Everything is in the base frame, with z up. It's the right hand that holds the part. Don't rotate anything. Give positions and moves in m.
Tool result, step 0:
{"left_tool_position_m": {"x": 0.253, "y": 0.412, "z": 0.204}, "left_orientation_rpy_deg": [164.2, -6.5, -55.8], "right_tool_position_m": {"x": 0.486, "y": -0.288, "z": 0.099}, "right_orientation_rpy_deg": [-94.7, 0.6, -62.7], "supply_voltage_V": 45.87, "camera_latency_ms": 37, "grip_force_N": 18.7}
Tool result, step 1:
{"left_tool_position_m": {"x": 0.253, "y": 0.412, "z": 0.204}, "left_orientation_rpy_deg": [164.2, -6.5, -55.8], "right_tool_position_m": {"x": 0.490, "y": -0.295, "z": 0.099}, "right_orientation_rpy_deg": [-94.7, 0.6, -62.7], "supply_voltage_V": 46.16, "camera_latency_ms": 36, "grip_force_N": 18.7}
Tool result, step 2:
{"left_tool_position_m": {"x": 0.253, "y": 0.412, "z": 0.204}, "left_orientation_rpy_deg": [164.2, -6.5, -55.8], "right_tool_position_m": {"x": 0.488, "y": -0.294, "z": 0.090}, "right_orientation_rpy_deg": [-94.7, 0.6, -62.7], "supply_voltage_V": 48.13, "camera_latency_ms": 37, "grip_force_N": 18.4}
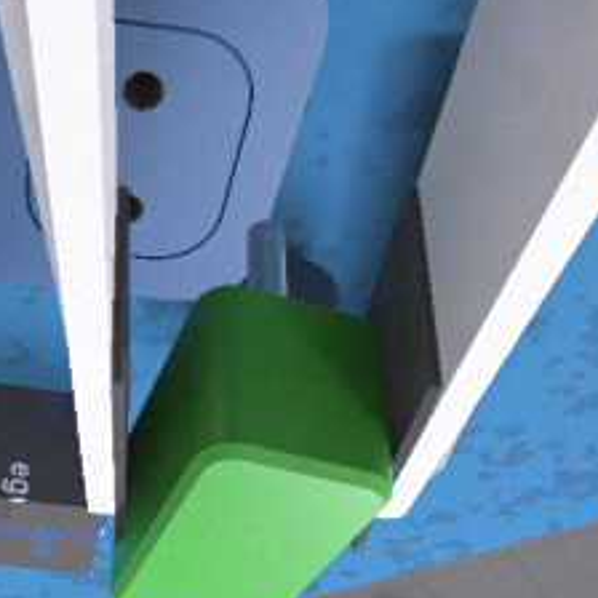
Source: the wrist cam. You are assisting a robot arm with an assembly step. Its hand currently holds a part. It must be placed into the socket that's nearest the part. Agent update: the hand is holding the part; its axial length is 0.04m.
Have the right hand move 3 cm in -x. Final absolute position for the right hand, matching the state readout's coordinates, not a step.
{"x": 0.458, "y": -0.294, "z": 0.090}
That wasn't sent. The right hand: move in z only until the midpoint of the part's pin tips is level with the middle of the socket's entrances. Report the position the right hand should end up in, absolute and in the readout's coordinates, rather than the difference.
{"x": 0.488, "y": -0.294, "z": 0.063}
